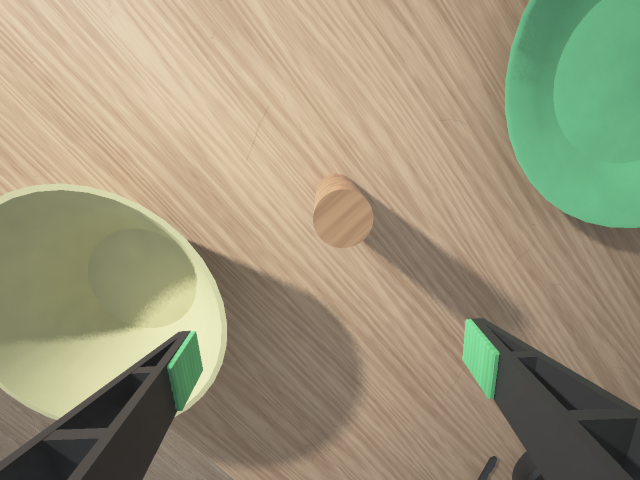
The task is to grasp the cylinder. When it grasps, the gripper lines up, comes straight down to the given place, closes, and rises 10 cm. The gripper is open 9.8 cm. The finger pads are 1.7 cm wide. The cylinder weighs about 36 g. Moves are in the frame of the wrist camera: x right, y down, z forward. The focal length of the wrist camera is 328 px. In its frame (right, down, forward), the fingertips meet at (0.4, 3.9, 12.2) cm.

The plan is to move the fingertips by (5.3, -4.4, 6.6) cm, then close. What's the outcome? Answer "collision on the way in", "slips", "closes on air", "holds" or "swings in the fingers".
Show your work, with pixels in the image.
Open fingertips: (333, 235) and (505, 227)
Their height above the table: 6.2 cm
Way in: a finger hits the cylinder at (331, 245).
Answer: collision on the way in
